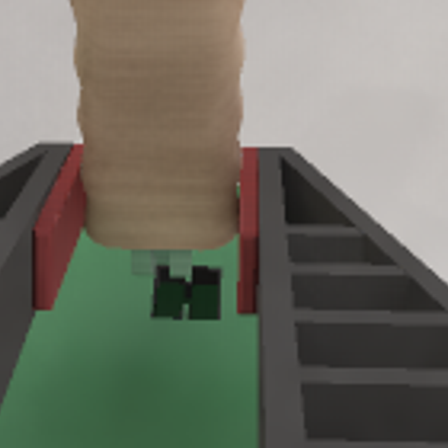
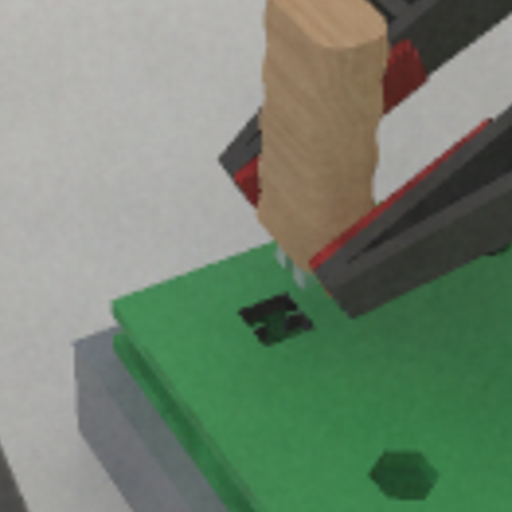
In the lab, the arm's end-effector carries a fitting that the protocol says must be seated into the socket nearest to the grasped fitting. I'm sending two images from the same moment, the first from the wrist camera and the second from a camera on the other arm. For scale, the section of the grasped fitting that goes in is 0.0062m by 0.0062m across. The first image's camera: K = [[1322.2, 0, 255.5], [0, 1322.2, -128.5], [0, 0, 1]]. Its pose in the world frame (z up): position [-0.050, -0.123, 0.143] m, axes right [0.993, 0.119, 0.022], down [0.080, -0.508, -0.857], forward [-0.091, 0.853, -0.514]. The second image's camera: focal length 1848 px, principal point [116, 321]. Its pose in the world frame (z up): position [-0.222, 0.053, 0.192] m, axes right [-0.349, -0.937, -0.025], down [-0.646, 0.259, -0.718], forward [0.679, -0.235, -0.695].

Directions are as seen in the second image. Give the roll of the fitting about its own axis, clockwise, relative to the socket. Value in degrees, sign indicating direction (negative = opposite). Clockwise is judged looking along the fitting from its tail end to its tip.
0.0
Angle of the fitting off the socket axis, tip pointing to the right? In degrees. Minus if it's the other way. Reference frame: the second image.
0.0
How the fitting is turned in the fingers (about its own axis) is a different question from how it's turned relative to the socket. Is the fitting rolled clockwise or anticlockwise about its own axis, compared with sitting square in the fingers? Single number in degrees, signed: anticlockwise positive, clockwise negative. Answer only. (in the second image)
0.0
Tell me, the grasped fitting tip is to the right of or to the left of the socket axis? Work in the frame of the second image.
right
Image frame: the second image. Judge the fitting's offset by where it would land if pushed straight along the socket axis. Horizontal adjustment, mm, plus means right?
-3.9 mm
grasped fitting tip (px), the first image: [163, 257]
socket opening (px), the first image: [187, 292]
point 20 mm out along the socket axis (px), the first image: [186, 158]
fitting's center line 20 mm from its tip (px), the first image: [160, 113]
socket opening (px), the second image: [276, 319]
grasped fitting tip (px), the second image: [310, 270]
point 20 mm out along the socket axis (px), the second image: [281, 199]
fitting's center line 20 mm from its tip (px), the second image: [318, 143]
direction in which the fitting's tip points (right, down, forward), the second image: [0.02, 0.72, 0.70]
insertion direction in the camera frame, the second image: [0.02, 0.72, 0.70]
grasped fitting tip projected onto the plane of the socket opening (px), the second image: [306, 321]
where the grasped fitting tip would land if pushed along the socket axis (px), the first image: [164, 314]
